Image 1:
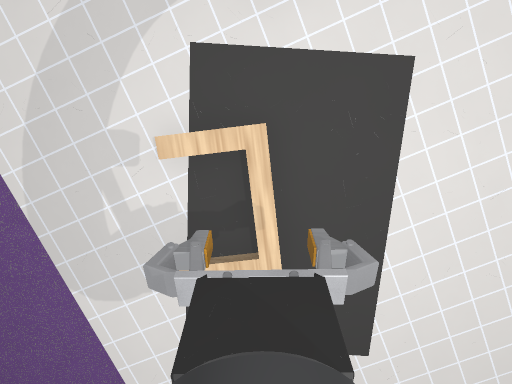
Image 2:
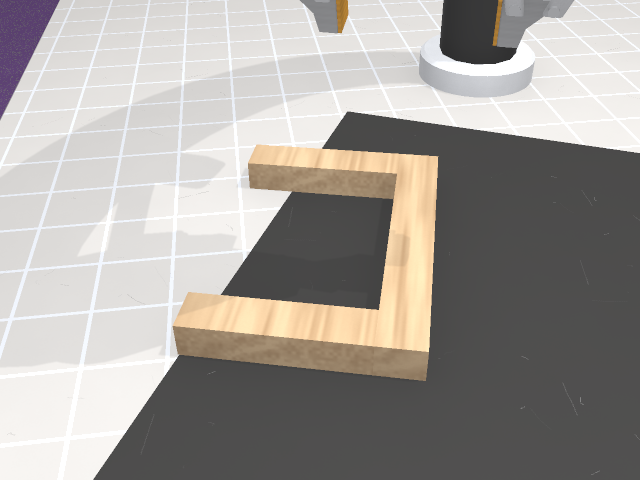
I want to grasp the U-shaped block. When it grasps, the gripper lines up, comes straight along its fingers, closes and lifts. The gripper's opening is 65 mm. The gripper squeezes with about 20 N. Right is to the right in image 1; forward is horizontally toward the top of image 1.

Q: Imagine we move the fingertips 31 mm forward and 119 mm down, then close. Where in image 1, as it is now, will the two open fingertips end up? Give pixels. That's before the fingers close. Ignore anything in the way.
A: [228, 172] and [289, 171]

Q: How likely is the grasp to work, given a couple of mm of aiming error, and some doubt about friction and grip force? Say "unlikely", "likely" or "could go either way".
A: likely
